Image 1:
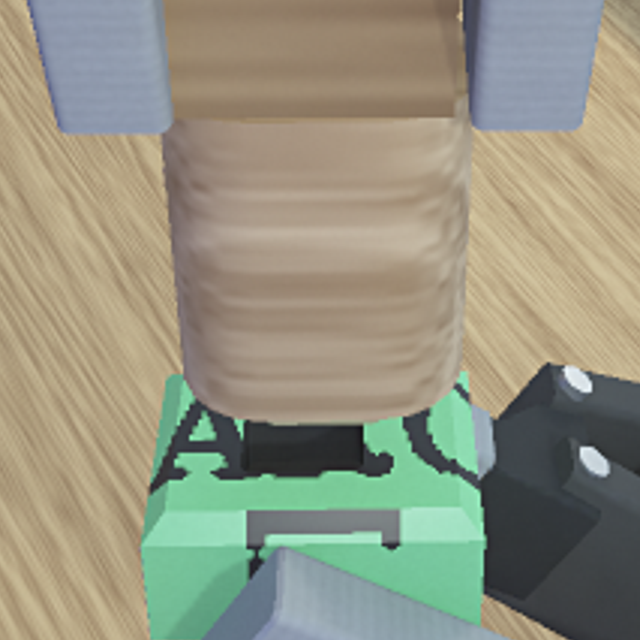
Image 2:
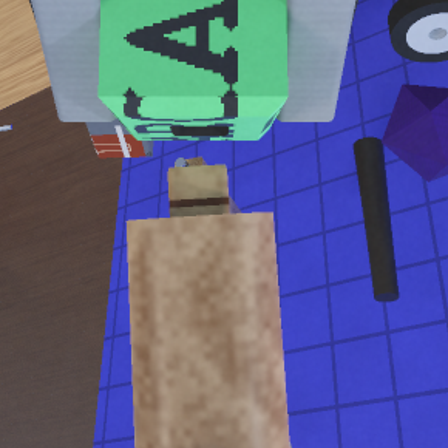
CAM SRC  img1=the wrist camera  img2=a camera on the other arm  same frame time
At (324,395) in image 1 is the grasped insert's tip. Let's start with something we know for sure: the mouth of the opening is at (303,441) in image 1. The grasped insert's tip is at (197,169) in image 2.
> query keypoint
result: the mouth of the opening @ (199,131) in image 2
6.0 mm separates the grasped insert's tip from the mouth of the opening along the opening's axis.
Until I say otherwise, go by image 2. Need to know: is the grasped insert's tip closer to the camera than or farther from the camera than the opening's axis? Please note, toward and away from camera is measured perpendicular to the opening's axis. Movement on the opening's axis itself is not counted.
Closer
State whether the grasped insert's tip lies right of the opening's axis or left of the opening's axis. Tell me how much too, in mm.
0.3 mm left
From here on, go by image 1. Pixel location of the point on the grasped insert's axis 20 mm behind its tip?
(320,242)
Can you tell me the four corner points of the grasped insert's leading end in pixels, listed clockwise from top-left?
(268,367), (380,366), (382,423), (265,425)
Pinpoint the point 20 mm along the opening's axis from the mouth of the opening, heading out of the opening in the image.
(298,287)
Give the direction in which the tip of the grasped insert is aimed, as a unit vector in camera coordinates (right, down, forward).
[-0.02, 0.83, 0.56]
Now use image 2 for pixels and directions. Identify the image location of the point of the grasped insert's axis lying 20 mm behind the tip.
(205,306)
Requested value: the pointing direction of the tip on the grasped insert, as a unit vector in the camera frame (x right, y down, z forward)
[-0.06, -0.98, 0.18]
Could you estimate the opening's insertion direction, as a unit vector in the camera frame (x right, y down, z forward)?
[0.00, -0.98, 0.18]
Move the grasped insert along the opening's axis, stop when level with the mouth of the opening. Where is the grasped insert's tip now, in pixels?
(197,129)
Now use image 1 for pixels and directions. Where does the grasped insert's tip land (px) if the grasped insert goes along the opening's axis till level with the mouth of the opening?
(325,438)
